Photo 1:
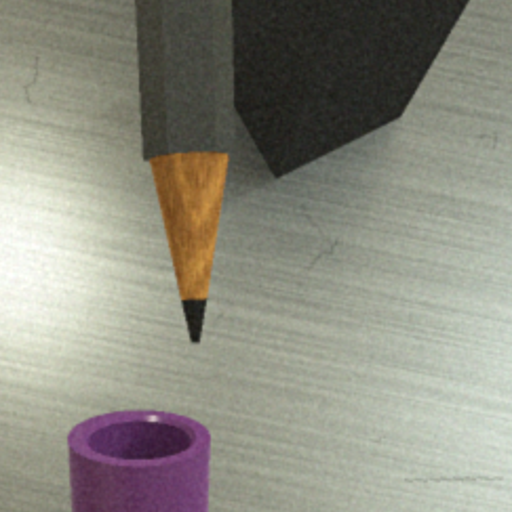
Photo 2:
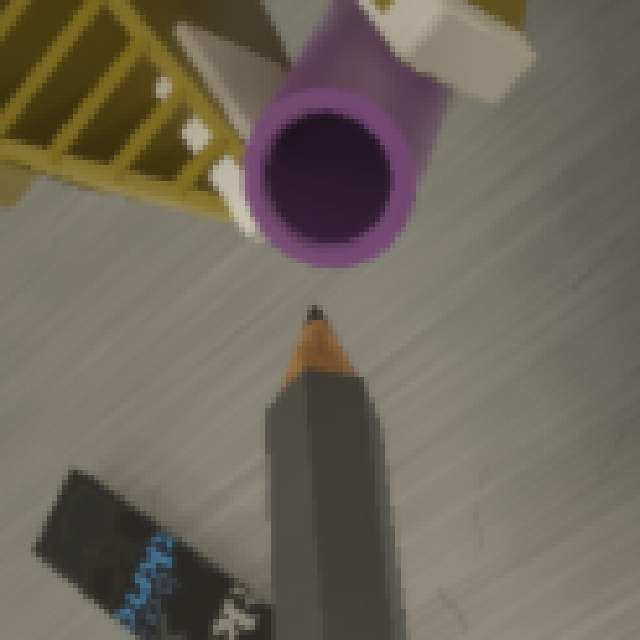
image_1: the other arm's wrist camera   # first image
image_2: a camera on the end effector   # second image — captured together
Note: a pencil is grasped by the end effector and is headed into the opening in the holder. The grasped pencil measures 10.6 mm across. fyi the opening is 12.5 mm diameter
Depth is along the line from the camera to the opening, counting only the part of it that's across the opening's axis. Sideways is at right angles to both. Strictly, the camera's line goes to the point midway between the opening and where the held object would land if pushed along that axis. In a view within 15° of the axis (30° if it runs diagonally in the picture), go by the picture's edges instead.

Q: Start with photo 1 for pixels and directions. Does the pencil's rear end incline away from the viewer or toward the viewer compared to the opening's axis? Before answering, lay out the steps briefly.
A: If it were straight, the pencil would be seen about 73° from end-on
It's seen about 85° from end-on
Its rear end leans 85 - 73 = 12° away from the viewer, so its leading end points toward the viewer
Final answer: away

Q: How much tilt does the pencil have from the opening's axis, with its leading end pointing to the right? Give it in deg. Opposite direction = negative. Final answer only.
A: 3

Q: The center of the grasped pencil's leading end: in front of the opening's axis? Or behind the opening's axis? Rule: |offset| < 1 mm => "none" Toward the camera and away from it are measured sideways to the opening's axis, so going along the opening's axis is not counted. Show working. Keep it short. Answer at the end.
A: Photo 1: leading end at (195, 343), opening at (139, 436)
Photo 2: leading end at (315, 310), opening at (328, 180)
Let g be the gap along the axis, d the offset away from photo 1's camera, and s the offset to the right in photo 1
s ≈ 6.7 mm
In photo 1 it looks 11.3 mm out along the axis: 0.92 g + 0.39 d - 0.01 s = 11.3
In photo 2 it looks 4.2 mm across the axis (right is positive): 0.95 d - 0.31 s = 4.2
Solving: g = 9.6 mm, d = 6.6 mm
Final answer: behind
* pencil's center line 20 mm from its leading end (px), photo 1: (189, 168)
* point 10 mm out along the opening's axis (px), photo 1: (138, 355)
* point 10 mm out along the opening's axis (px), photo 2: (312, 213)
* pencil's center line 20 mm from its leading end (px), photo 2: (323, 412)
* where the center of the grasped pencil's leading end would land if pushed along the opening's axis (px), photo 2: (329, 277)
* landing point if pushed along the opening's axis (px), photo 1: (193, 416)

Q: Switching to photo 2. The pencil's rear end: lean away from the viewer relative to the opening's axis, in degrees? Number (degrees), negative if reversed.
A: 1

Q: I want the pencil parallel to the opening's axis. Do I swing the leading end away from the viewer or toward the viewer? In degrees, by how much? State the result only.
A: away, 1°
